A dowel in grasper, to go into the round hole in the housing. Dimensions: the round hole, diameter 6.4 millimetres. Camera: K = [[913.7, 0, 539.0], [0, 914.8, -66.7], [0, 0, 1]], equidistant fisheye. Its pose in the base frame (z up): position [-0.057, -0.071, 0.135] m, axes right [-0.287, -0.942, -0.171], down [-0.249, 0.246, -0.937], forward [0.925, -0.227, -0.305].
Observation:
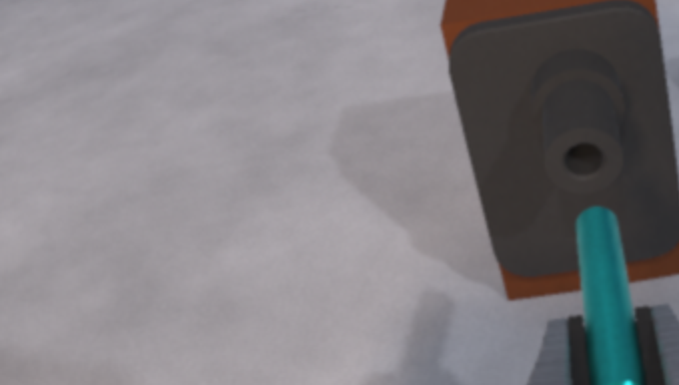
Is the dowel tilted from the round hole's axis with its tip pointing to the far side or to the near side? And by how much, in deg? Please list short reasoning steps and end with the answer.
If it were straight, the dowel would be seen about 36° from end-on
It's seen about 29° from end-on
Its rear end leans 36 - 29 = 7° to the near side, so its tip points to the far side
So: 7° to the far side

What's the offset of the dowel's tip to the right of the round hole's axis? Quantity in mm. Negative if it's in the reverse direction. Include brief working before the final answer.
Tip at (596, 223), round hole at (584, 161)
Gap along the axis ≈ 18.5 mm
Pushed straight in, it lands at (588, 157)
Its miss has a component of 4.8 px right
Scale that way ≈ 6.06 px/mm
Offset = 4.8 / 6.06 = 0.8 mm
So: +0.8

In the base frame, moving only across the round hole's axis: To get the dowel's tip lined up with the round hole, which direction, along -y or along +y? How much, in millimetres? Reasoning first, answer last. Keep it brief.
Move right ≈ -0.8 mm, along [-0.27, -0.96, -0.05]
Move to the far side ≈ 0.7 mm, along [0.01, 0.05, -1.00]
y: -0.8 × -0.96 + 0.7 × 0.05 = 0.8 mm
So: 0.8 mm +y

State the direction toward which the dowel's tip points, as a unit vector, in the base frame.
[0.96, -0.26, -0.13]

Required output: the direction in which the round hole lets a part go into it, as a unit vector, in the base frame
[0.96, -0.27, 0.00]

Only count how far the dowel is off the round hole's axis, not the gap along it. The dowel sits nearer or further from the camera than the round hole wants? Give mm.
Nearer, 0.7 mm.

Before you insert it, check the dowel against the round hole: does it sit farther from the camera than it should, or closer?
Closer

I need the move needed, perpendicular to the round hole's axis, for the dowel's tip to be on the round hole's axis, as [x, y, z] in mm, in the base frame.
[0.2, 0.8, -0.6]

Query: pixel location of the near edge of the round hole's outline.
(582, 145)

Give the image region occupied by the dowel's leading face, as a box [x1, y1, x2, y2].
[580, 208, 612, 236]

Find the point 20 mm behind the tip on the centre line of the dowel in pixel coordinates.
(606, 295)

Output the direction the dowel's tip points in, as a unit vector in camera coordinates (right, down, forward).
[-0.01, -0.18, 0.98]

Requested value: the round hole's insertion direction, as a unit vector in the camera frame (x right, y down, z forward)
[-0.02, -0.31, 0.95]
